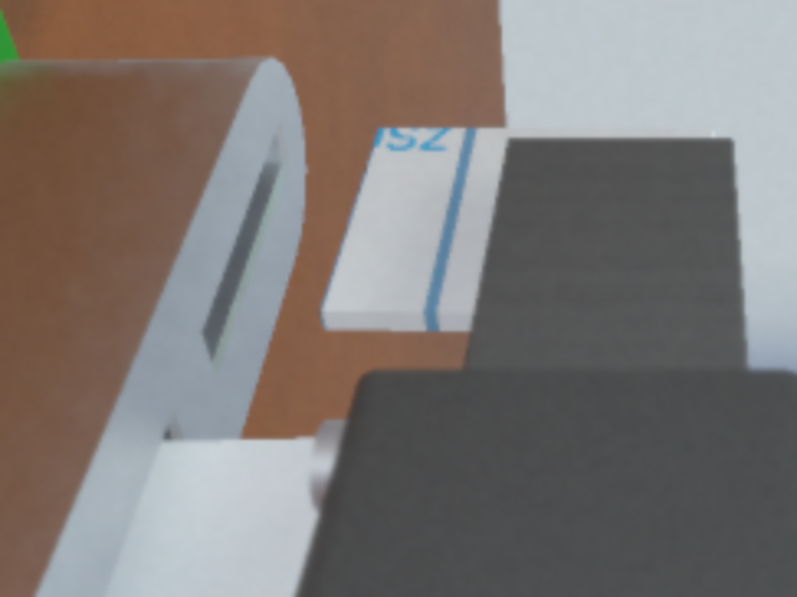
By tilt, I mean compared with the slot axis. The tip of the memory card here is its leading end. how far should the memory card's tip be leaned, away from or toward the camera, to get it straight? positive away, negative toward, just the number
-1.6°

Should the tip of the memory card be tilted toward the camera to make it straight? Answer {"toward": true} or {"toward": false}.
{"toward": true}

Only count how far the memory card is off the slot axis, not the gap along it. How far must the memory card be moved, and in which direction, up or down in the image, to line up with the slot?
1.3 mm down

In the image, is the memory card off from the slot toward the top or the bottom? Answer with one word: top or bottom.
top
